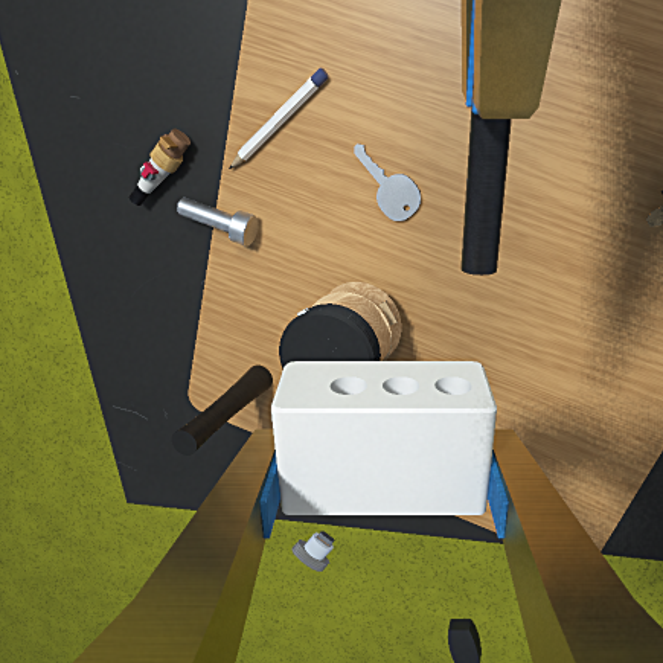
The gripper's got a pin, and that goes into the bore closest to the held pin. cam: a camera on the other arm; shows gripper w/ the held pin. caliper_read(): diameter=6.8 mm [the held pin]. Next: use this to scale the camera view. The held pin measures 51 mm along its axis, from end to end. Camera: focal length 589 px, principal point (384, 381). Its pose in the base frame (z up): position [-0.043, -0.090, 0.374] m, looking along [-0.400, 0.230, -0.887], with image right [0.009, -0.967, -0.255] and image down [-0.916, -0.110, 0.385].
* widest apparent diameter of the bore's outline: 37 px
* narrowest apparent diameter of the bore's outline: 18 px
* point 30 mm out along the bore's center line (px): (462, 245)
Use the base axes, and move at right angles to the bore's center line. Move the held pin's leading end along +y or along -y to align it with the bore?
+y
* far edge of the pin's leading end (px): (479, 263)
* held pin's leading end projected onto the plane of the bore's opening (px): (469, 387)
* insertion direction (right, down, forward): [0.00, 0.88, 0.48]
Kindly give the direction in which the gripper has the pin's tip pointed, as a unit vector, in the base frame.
[-0.99, 0.02, -0.10]
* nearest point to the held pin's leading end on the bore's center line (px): (460, 268)
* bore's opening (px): (453, 385)
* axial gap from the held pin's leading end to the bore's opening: 25.5 mm
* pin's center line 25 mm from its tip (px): (490, 126)
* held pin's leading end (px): (478, 269)
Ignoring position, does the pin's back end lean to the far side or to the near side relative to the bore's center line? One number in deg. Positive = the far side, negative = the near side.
-1
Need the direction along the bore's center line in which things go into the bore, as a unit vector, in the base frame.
[-1.00, 0.01, -0.09]
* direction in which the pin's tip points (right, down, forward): [0.00, 0.87, 0.49]
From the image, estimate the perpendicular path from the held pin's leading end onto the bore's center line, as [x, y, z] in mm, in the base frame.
[0.0, 3.4, 0.3]
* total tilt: 1°
